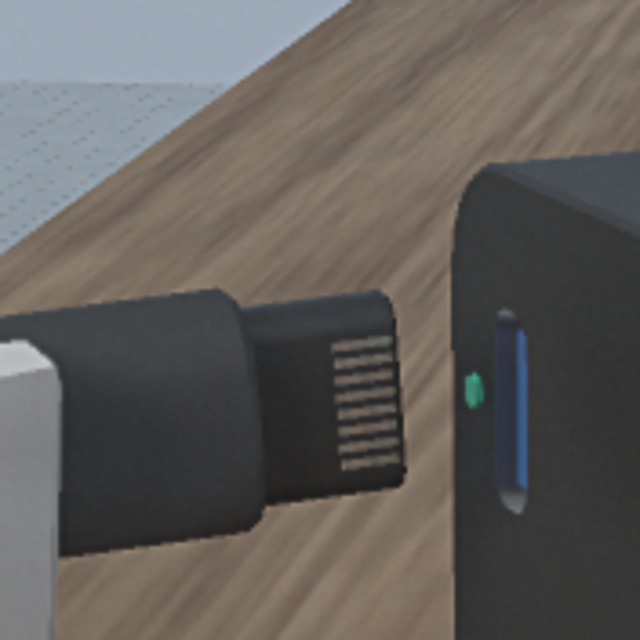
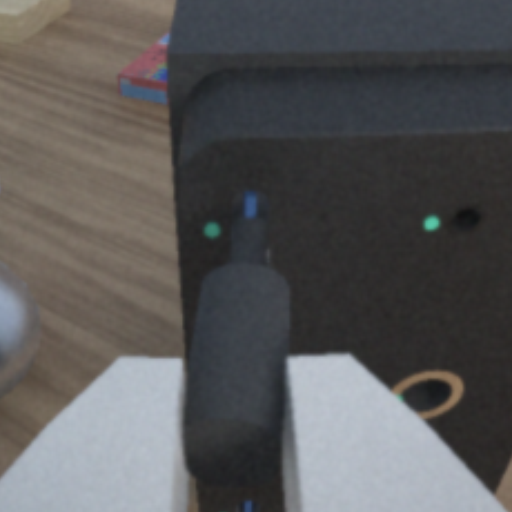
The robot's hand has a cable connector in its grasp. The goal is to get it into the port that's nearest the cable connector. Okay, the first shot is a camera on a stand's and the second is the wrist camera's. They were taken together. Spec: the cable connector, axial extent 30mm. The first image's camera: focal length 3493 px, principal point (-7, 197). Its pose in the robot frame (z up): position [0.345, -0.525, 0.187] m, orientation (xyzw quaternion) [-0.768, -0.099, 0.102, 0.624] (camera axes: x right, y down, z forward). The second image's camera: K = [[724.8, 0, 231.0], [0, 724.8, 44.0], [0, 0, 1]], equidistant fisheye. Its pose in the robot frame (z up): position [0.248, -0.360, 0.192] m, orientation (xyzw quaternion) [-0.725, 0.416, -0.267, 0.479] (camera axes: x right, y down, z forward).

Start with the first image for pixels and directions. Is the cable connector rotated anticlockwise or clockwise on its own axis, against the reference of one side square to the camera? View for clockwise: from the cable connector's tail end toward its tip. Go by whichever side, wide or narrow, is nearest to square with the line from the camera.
clockwise

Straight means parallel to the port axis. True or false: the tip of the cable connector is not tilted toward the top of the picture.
False

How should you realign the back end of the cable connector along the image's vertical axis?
Tilt it up

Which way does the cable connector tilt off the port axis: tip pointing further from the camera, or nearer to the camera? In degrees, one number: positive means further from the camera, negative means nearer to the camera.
-6

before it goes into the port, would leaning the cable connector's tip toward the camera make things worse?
yes

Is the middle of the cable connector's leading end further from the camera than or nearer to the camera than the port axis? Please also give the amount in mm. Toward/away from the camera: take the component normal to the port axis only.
nearer, 0.5 mm

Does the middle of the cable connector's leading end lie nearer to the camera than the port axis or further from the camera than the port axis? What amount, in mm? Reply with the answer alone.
nearer, 0.5 mm

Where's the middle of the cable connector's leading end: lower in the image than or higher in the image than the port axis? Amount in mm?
higher, 2.1 mm

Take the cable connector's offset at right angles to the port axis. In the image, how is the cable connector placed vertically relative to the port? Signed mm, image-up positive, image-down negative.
+2.1 mm
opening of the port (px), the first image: (510, 411)
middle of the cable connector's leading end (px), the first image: (392, 388)
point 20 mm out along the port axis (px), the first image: (194, 444)
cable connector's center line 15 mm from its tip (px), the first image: (146, 421)
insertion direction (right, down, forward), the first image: [0.97, -0.08, 0.24]
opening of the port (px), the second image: (250, 228)
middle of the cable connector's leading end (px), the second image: (251, 251)
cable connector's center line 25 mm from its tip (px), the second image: (234, 416)
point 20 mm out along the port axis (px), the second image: (255, 334)
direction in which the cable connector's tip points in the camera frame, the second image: [0.09, -0.45, 0.89]
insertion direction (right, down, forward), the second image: [-0.01, -0.40, 0.92]
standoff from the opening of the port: 7.5 mm
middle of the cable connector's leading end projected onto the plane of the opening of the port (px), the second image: (249, 216)
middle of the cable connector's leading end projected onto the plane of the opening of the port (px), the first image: (509, 376)

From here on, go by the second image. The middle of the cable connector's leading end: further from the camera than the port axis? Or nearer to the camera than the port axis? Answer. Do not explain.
nearer

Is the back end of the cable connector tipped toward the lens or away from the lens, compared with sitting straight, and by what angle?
Away from the lens, 3°

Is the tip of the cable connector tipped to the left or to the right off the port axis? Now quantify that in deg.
right, 5°
